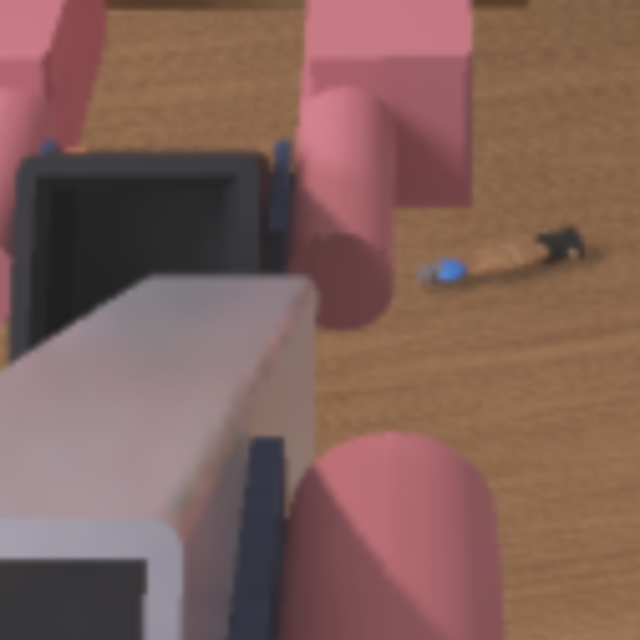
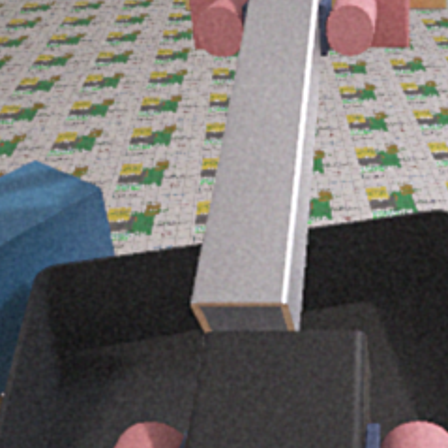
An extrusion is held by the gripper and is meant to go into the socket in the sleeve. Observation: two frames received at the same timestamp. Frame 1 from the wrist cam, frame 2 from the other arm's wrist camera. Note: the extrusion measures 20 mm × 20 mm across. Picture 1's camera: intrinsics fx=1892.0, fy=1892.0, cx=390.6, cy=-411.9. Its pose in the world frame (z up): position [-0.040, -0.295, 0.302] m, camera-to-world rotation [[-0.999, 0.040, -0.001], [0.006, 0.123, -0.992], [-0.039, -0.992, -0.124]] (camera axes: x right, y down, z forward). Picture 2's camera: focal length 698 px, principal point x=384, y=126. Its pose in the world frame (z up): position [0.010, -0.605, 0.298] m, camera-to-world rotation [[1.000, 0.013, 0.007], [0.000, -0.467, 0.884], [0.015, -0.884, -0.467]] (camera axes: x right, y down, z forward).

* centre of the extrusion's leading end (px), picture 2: x=246, y=323
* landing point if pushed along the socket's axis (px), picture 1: x=235, y=359
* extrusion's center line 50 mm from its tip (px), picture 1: x=171, y=450
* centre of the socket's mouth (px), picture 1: x=133, y=283
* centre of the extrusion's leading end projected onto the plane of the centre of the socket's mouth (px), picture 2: x=239, y=377
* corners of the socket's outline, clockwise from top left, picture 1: x=48, y=190, x=225, y=189, x=221, y=379, x=40, y=380
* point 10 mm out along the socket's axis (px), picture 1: x=121, y=291

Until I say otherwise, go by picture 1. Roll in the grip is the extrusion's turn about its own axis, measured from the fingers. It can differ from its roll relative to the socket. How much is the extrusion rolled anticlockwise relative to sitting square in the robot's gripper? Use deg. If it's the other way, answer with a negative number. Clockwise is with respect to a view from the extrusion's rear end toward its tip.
0

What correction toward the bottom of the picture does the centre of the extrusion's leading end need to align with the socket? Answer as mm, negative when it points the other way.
-8.4

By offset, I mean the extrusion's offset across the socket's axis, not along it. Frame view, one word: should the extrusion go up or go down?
up
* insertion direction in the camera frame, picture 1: [0.01, 0.27, 0.96]
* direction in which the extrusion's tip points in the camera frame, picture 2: [0.00, 0.77, -0.64]
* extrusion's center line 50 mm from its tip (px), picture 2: x=271, y=139

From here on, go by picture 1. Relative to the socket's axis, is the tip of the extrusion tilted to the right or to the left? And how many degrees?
0°
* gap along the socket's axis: 11.7 mm
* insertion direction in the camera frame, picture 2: [-0.01, 0.77, -0.64]
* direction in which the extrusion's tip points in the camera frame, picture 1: [0.01, 0.27, 0.96]
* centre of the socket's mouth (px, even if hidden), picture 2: x=293, y=361
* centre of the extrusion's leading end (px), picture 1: x=225, y=373

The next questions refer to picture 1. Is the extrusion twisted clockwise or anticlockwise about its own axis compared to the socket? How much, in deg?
0°
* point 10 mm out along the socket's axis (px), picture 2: x=297, y=313

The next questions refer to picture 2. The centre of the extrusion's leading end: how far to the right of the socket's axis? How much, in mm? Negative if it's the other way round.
-10.3
